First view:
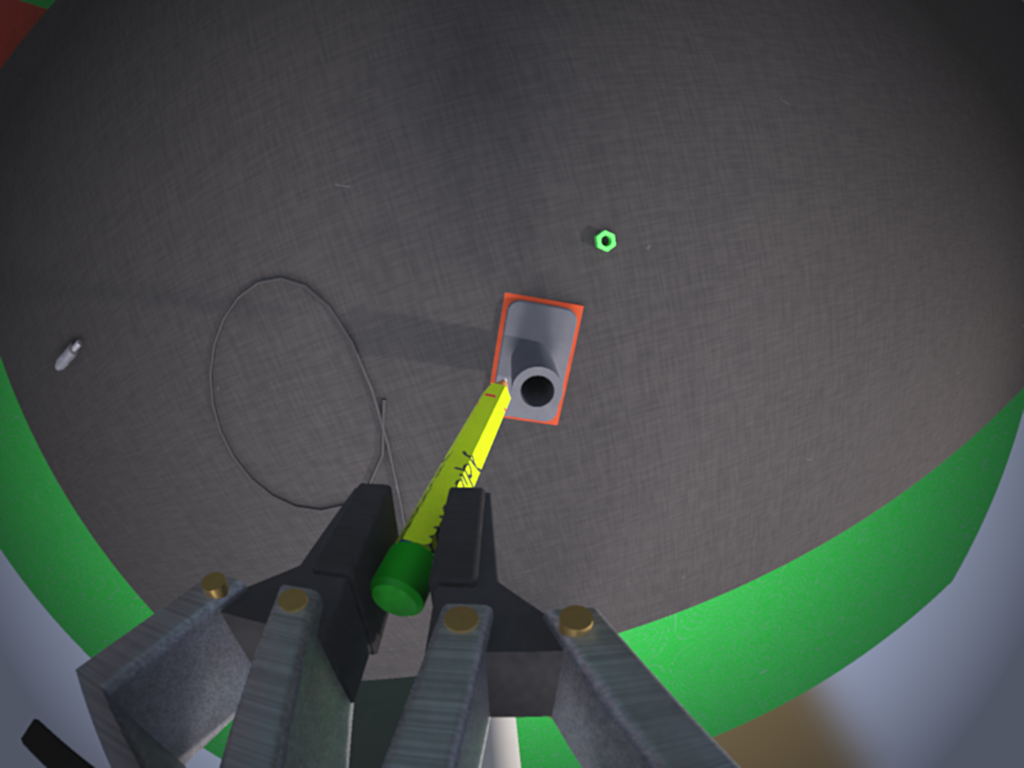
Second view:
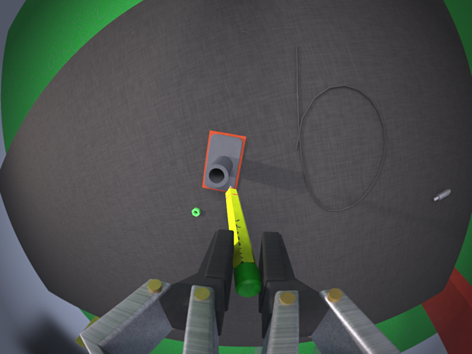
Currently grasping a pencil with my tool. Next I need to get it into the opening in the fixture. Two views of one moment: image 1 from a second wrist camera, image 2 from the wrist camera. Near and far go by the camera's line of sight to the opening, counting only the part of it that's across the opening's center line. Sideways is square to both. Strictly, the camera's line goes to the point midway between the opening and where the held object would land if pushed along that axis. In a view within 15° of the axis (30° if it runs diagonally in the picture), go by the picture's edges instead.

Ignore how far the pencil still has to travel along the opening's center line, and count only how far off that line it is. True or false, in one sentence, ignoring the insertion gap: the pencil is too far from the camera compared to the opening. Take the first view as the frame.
False, it is not too far from the camera.
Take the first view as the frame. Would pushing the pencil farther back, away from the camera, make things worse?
No
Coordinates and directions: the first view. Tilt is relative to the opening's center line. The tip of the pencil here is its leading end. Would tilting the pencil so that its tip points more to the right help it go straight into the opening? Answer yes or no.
no
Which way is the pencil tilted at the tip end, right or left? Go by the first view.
Right
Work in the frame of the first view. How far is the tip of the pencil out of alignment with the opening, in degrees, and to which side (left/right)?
9 degrees, right
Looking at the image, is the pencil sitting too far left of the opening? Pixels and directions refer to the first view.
Yes
